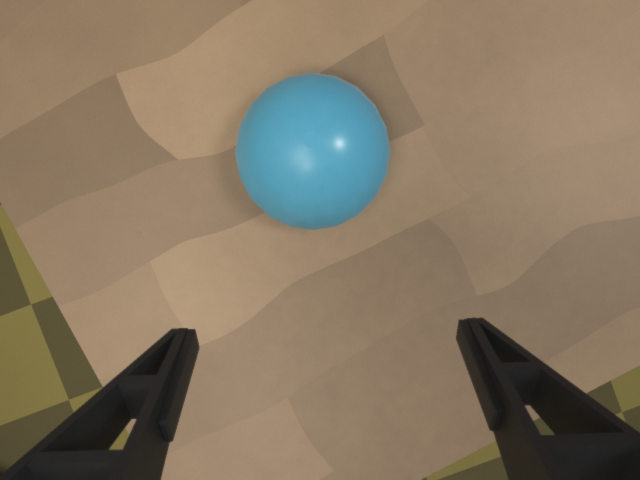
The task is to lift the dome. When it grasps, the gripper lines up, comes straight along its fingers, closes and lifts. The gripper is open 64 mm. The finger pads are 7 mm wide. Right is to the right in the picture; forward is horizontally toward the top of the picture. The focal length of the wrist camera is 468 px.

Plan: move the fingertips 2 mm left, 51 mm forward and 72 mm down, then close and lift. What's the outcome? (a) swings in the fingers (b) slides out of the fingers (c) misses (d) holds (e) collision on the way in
b

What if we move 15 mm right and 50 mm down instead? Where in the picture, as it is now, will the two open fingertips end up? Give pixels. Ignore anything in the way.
(279, 304) and (460, 297)

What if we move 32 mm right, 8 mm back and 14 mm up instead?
(327, 391) and (623, 381)
